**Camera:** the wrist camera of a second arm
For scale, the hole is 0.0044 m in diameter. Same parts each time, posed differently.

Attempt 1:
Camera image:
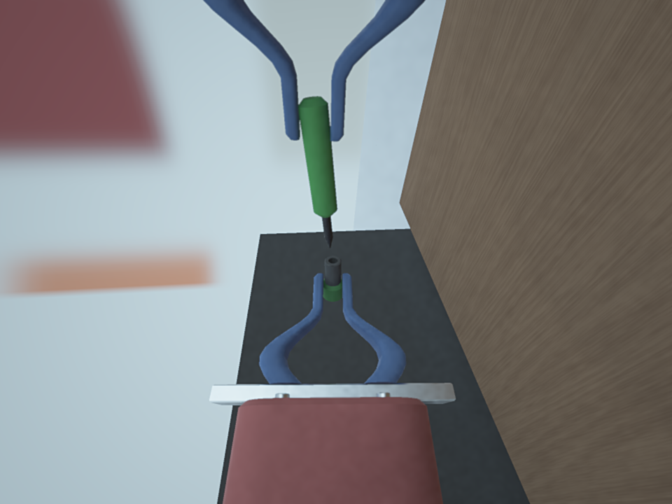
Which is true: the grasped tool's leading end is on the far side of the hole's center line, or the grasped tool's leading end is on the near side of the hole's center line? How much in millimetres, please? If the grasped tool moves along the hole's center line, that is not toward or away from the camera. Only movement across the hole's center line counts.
near side, 2.0 mm

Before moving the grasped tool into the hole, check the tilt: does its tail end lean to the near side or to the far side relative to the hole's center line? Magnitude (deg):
0°

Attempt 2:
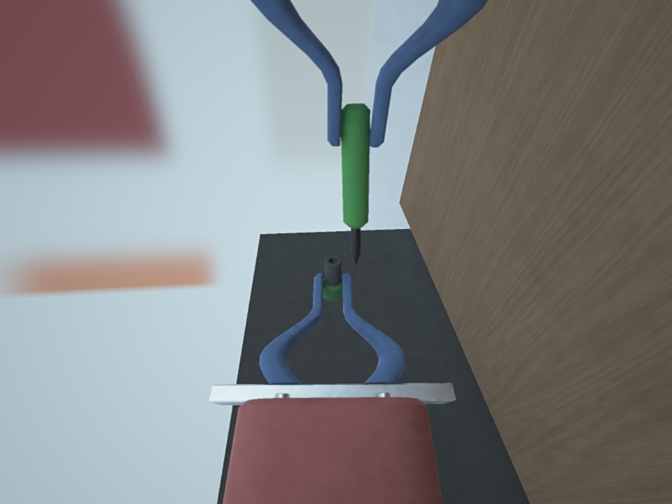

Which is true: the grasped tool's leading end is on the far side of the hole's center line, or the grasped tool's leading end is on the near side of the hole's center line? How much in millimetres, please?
near side, 12.5 mm

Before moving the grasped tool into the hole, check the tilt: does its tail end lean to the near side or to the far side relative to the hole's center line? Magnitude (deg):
far side, 12°

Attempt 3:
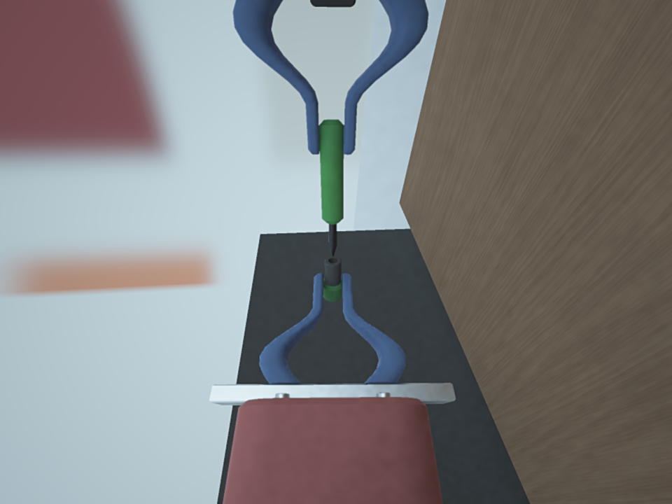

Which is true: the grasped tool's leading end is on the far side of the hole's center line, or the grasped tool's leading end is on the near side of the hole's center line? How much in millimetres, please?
far side, 3.0 mm

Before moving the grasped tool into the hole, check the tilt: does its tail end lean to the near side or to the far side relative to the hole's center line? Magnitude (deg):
far side, 12°

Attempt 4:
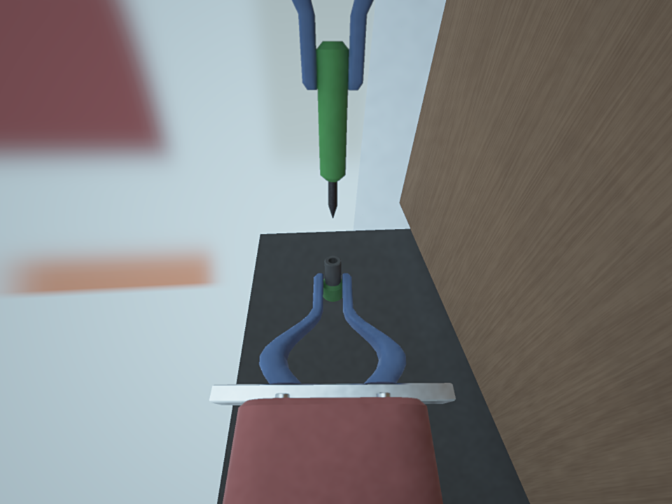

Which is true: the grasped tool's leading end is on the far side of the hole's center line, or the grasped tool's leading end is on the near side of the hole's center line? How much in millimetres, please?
0.0 mm

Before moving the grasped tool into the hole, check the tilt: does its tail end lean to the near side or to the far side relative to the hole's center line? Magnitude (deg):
0°

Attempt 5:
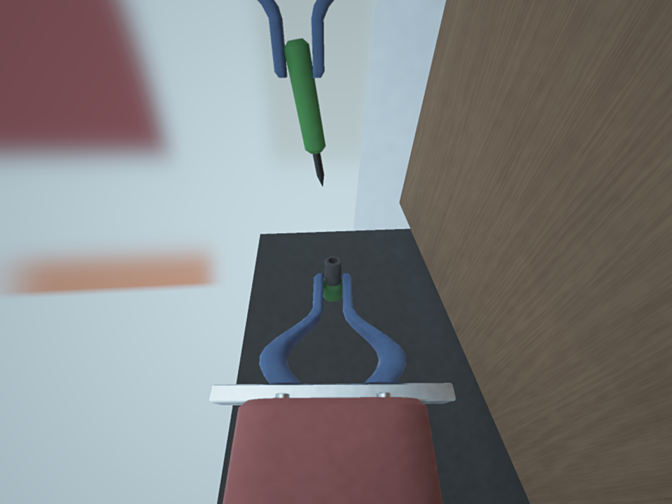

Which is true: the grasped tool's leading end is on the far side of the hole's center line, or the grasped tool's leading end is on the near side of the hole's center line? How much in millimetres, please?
far side, 29.9 mm

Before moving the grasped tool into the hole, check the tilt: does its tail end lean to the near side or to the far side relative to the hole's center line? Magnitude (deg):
0°

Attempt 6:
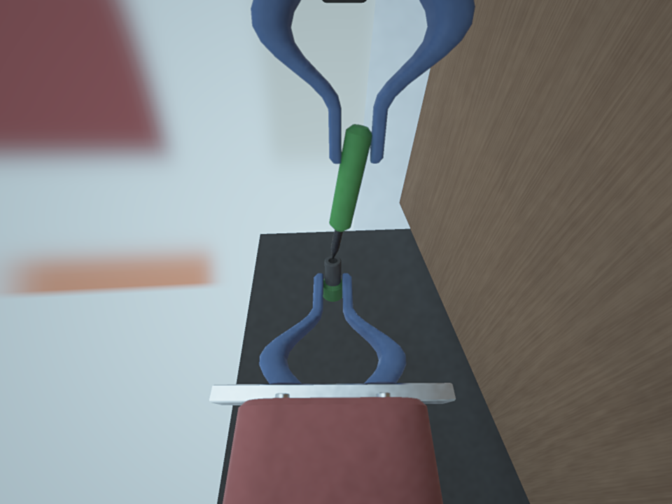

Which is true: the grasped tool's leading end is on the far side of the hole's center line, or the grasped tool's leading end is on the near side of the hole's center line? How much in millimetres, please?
far side, 1.3 mm

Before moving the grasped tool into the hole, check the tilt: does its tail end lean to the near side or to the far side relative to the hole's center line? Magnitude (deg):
far side, 1°

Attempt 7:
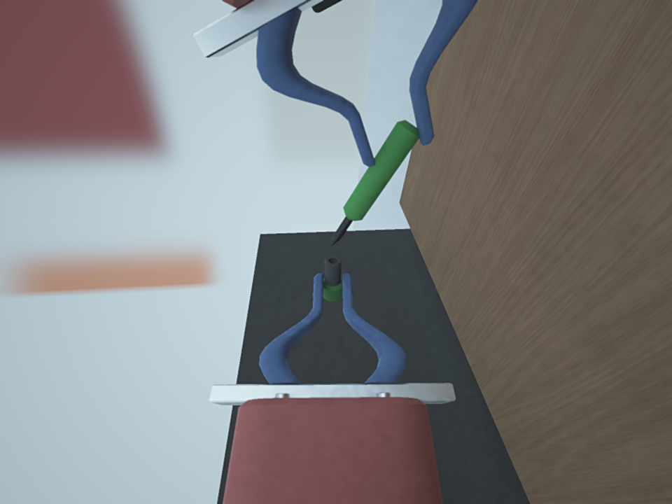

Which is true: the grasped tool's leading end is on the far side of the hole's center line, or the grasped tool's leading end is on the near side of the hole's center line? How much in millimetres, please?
far side, 1.9 mm

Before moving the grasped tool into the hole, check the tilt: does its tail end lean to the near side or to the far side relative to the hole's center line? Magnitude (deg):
far side, 2°

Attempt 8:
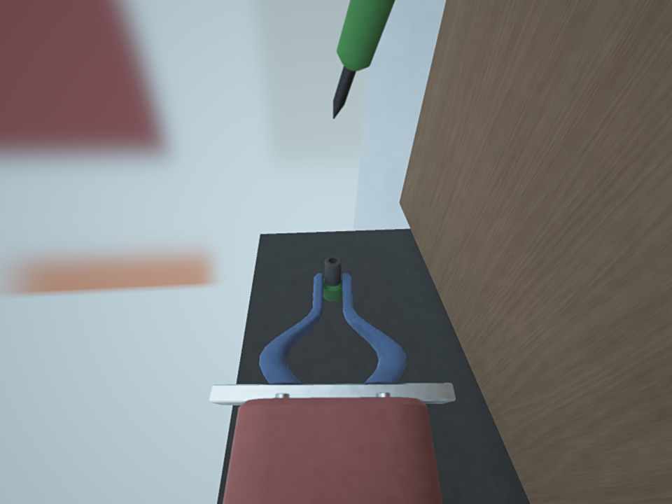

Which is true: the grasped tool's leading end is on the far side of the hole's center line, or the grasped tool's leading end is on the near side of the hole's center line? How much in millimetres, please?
near side, 2.6 mm

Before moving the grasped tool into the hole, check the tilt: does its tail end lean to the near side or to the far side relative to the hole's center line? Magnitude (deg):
near side, 24°
